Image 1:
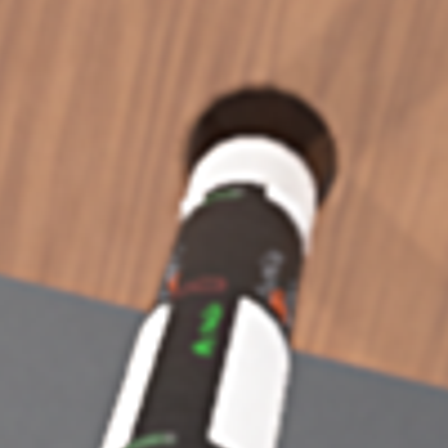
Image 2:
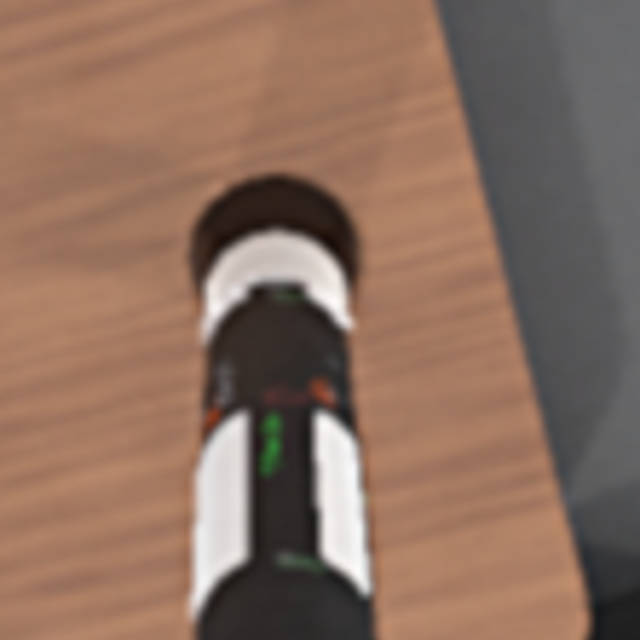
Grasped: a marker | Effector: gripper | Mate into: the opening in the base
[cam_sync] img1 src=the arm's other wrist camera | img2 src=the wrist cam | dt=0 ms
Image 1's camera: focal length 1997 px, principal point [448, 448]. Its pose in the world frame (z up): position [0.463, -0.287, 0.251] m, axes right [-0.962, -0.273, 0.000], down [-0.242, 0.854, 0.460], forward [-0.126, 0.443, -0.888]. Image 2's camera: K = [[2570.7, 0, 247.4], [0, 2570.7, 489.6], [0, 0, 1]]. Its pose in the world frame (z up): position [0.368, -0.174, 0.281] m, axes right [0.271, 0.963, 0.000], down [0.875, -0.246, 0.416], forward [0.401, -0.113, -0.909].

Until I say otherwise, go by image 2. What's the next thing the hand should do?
It's lined up and straight, so push it straight in.
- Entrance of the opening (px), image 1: [262, 162]
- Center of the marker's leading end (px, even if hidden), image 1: [253, 195]
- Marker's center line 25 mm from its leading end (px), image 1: [234, 273]
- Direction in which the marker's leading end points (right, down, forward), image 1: [0.00, -0.46, 0.89]
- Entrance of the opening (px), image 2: [274, 259]
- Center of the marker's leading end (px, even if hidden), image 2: [275, 296]
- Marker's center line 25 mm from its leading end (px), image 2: [278, 384]
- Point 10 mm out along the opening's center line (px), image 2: [275, 290]
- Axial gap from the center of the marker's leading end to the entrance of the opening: 12.1 mm
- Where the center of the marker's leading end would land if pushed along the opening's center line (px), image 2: [274, 259]
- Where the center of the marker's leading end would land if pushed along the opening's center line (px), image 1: [262, 162]
